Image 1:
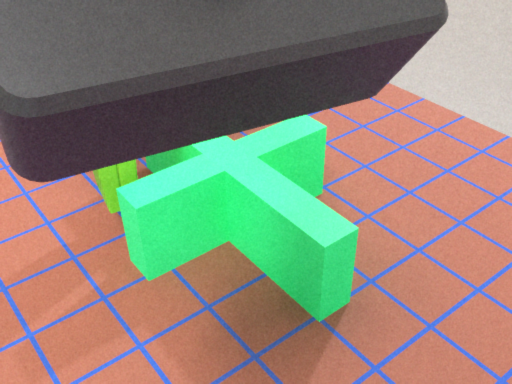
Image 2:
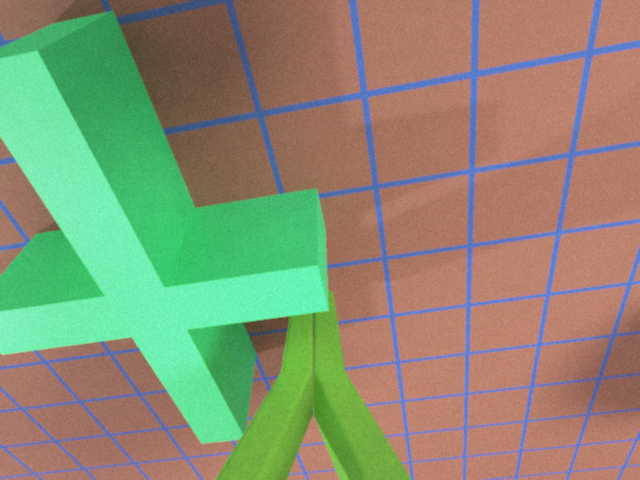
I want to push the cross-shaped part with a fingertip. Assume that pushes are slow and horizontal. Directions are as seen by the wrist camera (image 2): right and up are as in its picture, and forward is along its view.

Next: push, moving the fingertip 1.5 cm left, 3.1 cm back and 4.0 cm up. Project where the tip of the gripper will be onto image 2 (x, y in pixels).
(248, 165)

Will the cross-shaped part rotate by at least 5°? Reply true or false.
true
